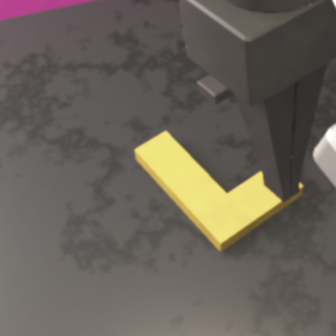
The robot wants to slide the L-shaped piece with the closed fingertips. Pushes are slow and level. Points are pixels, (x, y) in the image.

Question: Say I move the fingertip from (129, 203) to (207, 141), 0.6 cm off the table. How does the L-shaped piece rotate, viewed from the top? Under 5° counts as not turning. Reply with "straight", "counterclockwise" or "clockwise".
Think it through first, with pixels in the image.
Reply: In the image, it goes mostly right.
The center of mass is at (214, 190).
The push's line passes above the center of mass.
Pushing right, above the center of mass, turns it clockwise.
Answer: clockwise
